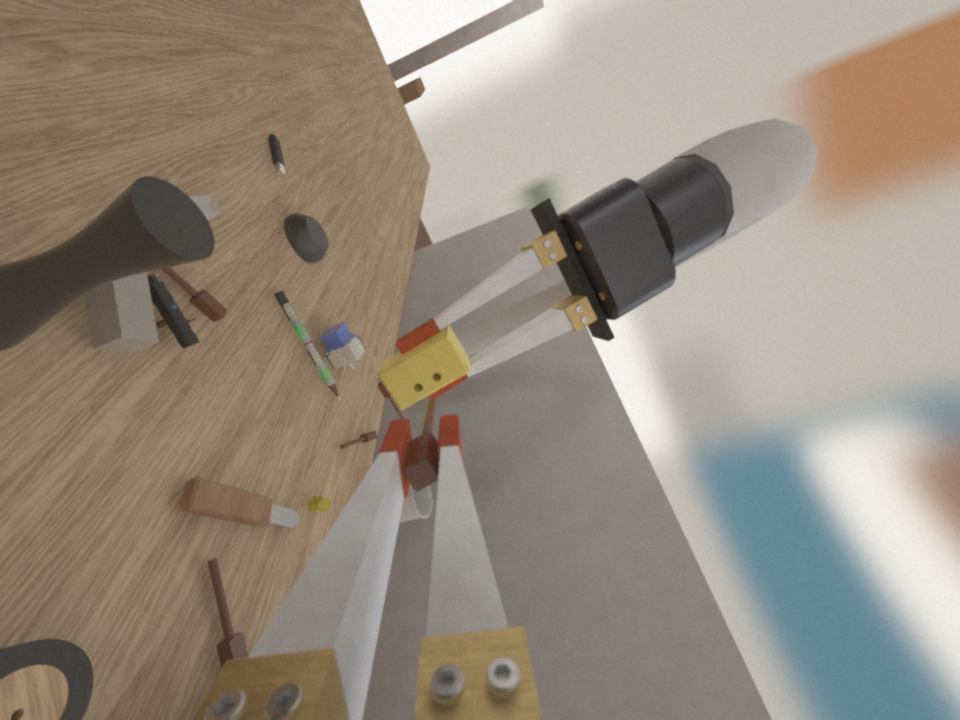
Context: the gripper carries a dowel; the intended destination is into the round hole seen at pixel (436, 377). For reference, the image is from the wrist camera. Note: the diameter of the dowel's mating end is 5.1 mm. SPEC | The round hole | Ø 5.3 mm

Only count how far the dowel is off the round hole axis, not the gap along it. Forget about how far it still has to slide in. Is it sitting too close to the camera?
No
